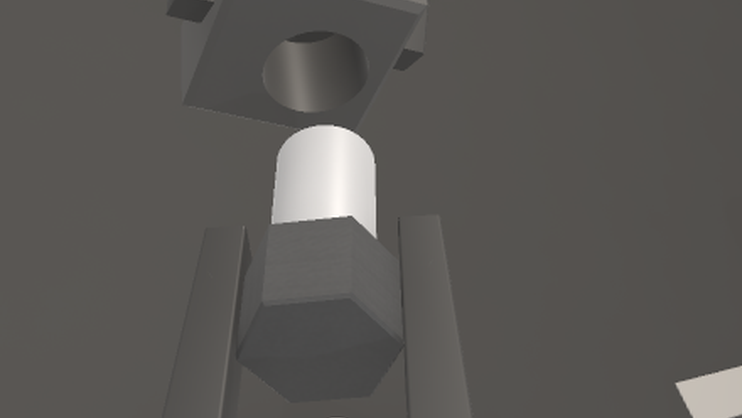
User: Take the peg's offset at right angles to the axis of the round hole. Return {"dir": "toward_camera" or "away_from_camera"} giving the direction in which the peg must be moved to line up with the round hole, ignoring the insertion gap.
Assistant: {"dir": "toward_camera"}
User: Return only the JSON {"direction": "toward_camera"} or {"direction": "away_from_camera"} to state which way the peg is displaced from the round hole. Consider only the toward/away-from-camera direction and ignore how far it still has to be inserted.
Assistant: {"direction": "away_from_camera"}
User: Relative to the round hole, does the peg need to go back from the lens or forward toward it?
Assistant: Forward toward the lens, 4.7 mm.
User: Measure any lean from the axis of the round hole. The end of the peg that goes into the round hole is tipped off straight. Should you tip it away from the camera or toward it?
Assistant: toward
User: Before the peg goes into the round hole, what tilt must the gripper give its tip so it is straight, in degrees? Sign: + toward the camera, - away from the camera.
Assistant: +9.3°
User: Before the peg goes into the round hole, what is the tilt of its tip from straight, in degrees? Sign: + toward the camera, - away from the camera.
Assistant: -9.3°
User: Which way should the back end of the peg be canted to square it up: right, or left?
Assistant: It should be canted right.
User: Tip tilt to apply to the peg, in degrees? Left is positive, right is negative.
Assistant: +6.1°
